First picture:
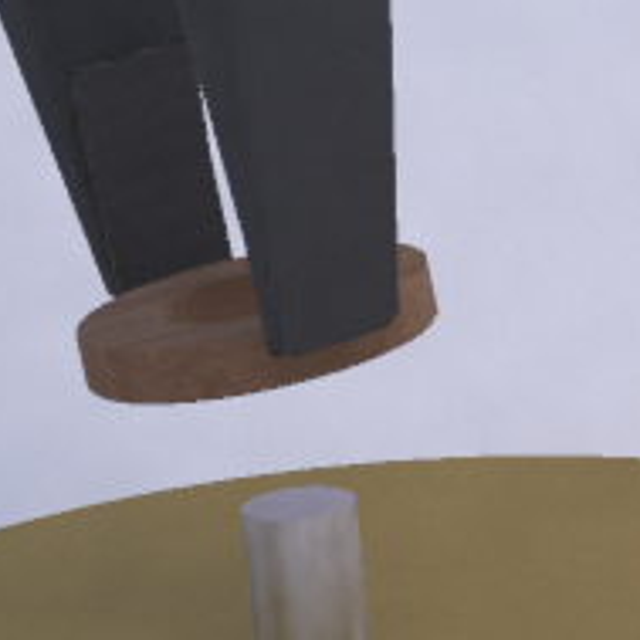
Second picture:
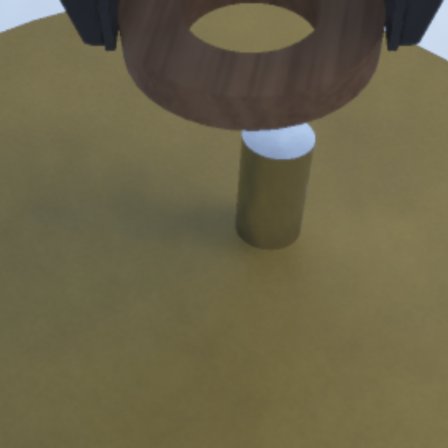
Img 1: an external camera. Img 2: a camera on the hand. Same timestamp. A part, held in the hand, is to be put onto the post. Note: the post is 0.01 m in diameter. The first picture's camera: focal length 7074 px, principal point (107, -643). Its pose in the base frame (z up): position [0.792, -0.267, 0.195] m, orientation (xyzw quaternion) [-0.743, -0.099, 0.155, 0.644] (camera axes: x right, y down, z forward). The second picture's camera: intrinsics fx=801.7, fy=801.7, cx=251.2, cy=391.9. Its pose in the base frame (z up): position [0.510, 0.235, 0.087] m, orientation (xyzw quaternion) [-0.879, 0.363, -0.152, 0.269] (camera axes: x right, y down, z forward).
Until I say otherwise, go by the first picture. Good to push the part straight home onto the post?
Not yet. Swing the part's tail end 6° right, pivoting on its lower end. Shift the part 4.3 mm closer to the camera. Then guide it straight on.
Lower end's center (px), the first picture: (262, 349)
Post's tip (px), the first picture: (298, 503)
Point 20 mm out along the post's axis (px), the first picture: (275, 280)
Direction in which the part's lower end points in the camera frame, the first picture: [0.21, 0.97, 0.09]
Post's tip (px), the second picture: (278, 135)
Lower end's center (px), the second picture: (251, 44)
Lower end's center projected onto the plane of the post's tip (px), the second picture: (244, 132)
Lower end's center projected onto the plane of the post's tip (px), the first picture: (277, 491)
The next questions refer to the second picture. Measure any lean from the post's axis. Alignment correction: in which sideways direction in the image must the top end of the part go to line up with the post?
Right
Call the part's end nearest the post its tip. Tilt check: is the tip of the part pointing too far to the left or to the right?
right
